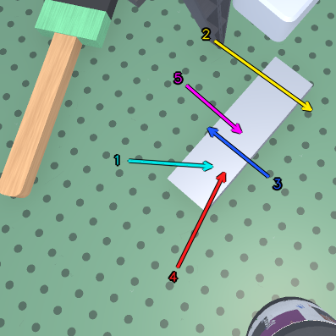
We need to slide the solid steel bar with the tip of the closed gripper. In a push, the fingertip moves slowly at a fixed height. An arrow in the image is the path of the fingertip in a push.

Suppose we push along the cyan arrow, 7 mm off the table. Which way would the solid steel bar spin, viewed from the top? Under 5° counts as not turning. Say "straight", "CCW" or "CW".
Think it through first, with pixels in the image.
The push goes from [129, 160] to [211, 166].
In the image, it goes mostly right.
The center of mass is at [241, 132].
The push's line passes below the center of mass.
Pushing right, below the center of mass, turns it counterclockwise.
Answer: CCW
